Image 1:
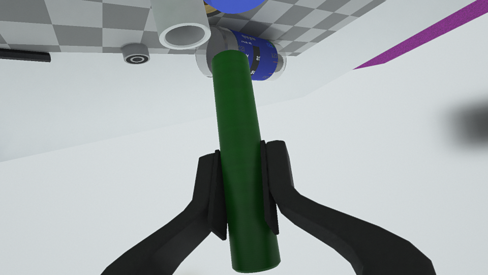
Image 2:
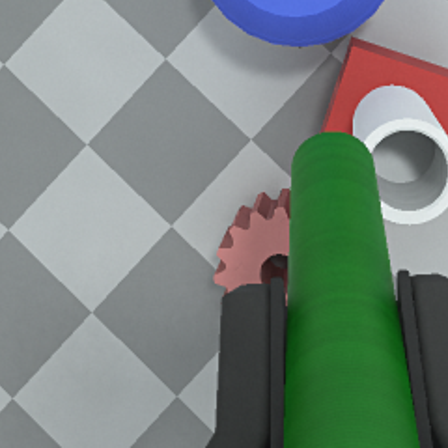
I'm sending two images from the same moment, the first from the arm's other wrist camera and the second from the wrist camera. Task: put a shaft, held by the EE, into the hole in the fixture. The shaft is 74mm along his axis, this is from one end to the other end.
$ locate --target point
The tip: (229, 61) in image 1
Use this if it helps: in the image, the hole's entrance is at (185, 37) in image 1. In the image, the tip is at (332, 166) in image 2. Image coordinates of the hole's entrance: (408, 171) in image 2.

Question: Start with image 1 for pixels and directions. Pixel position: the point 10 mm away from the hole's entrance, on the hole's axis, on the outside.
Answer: (191, 61)
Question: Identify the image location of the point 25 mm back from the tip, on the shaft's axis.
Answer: (237, 118)
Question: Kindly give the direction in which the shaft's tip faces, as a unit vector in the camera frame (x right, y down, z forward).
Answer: [-0.13, -0.94, 0.30]
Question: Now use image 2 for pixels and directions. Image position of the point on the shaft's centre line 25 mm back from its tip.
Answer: (338, 251)
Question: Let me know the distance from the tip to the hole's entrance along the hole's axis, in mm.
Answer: 13 mm
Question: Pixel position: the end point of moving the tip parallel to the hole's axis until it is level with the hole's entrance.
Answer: (333, 151)
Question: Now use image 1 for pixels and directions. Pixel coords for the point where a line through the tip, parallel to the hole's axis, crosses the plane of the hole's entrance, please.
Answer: (222, 30)
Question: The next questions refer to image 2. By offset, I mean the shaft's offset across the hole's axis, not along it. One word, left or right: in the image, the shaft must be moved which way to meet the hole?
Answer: right
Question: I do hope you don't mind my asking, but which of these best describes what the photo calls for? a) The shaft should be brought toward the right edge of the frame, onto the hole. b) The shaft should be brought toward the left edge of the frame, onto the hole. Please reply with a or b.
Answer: a
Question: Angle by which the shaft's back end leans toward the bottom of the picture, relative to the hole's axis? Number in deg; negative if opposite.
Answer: 17
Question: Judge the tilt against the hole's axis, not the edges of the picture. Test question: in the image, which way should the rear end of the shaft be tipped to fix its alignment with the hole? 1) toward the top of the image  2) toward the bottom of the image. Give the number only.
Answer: 1
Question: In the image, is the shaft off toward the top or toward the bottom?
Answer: Top
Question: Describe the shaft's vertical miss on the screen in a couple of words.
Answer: Too far up
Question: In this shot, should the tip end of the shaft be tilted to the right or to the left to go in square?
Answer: It should be tilted to the right.
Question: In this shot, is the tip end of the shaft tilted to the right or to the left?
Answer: It's tilted to the left.
